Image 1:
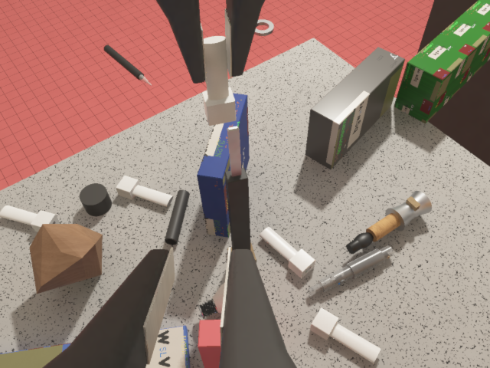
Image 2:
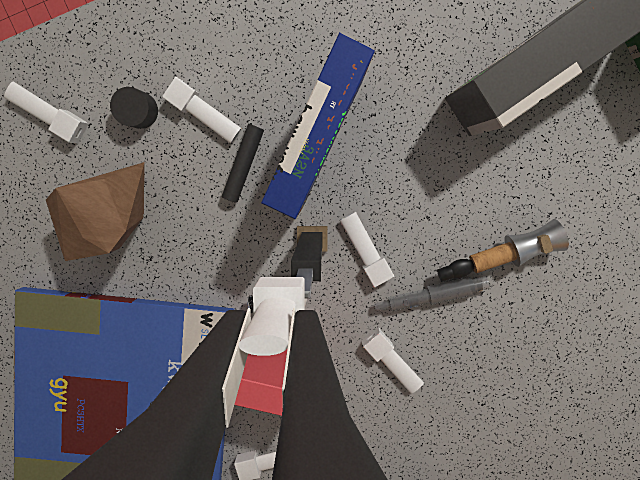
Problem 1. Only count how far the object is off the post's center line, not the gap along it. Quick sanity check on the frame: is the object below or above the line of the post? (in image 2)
Above

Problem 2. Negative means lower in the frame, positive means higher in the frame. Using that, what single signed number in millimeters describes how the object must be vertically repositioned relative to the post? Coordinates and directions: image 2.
-2.8 mm

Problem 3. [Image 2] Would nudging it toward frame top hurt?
Yes

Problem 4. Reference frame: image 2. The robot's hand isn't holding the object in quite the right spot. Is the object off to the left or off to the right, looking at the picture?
It's off to the left.

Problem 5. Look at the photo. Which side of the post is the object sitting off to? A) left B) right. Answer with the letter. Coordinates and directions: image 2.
A

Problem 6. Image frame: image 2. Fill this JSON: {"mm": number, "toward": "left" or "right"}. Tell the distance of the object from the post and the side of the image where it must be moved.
{"mm": 6.3, "toward": "right"}
